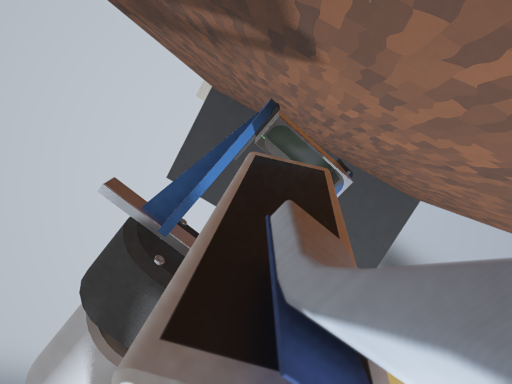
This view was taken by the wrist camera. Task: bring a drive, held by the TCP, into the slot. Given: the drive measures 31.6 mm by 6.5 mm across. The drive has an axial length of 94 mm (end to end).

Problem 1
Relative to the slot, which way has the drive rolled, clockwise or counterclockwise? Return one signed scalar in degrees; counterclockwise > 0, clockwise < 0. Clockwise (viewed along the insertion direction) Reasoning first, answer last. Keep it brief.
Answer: Across its tip, its midline runs from x=249, y=158 to x=327, y=176
Matched to the slot, that would run from x=258, y=141 to x=316, y=192
So it's rolled about 29° counterclockwise
Answer: 29
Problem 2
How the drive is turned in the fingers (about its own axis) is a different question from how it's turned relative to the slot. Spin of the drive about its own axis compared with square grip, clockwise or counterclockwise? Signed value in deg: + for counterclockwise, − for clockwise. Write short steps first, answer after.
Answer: Across its tip, its midline runs from x=249, y=158 to x=327, y=176
Square in the fingers, that would run from x=258, y=141 to x=316, y=192
So it's rolled about 29° counterclockwise
Answer: 29
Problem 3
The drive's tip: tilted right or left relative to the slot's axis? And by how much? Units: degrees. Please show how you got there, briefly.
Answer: Tip at x=288, y=167
50 mm back along its center line: x=279, y=230
If it were straight, that would be at x=299, y=224
The difference has a component of 20.7 px left
At about 4.4 px/mm, that's 20.7 / 4.4 = 4.7 mm
Its rear end leans asin(4.7 / 50) = 5° that way, so its tip points right
Answer: 5 degrees right
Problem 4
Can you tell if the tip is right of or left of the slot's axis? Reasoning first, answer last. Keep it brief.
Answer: Tip at x=288, y=167, slot at x=304, y=162
Gap along the axis ≈ 3.7 mm
Pushed straight in, it lands at x=287, y=164
Its miss has a component of 17.1 px left
Scale that way ≈ 2.63 px/mm
Offset = 17.1 / 2.63 = 6.5 mm
Answer: Left
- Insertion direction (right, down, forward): [0.05, -0.32, 0.95]
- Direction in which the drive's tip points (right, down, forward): [0.14, -0.35, 0.93]
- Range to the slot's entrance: 12.4 cm
